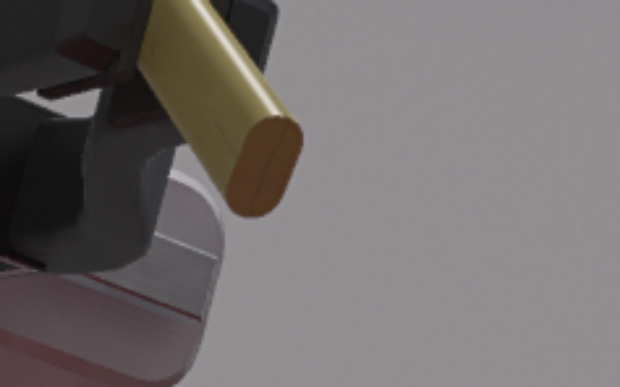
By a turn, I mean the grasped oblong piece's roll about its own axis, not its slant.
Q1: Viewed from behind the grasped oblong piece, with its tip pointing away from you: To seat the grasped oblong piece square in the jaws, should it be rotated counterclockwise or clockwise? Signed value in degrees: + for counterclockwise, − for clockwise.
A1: +10

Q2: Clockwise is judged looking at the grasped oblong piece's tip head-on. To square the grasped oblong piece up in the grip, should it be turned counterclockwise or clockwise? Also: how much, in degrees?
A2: Clockwise, 10°
